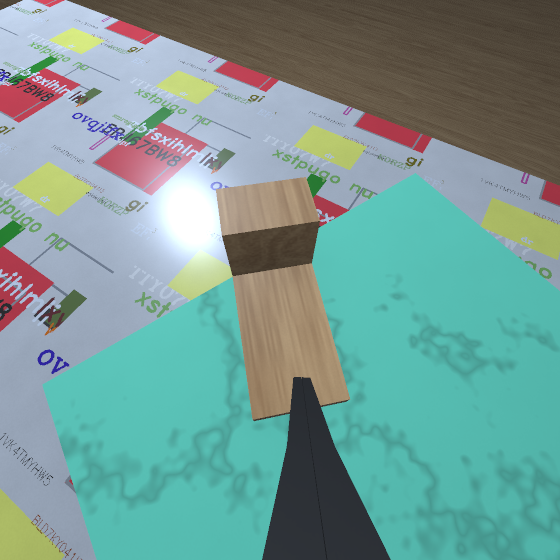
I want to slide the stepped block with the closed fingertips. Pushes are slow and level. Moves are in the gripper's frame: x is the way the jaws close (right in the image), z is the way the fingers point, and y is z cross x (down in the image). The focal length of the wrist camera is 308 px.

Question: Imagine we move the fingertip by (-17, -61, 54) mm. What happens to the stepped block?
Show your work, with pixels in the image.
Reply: The push goes from (301, 381) to (269, 230).
In the image, it goes mostly up.
The center of mass is at (273, 269). Projected to the push's height, it's at (273, 258).
The push's line passes through the center of mass.
Pushing up, through the center of mass, slides it with almost no turn.
Answer: It slides along with almost no turn.

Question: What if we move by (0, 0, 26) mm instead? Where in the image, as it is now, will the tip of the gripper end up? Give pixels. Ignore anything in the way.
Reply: (298, 353)

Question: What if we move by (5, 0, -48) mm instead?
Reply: (328, 475)

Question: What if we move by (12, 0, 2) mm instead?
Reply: (327, 379)

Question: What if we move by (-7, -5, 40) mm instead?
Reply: (284, 334)
